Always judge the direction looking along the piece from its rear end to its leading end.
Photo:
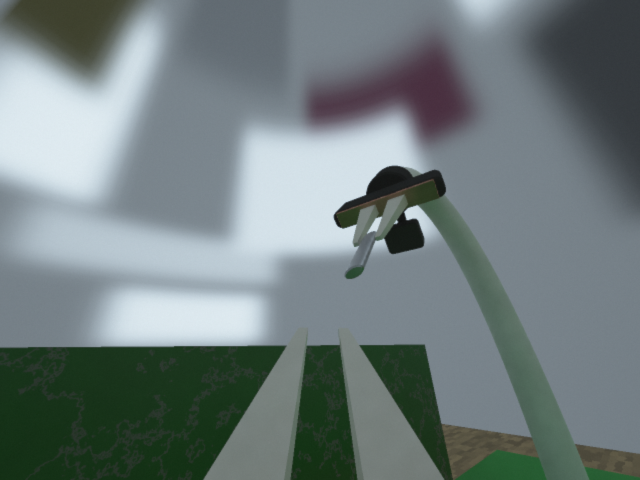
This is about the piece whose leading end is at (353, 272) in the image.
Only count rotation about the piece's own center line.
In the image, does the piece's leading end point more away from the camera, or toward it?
Toward
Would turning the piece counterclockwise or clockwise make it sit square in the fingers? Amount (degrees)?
Counterclockwise, 19°
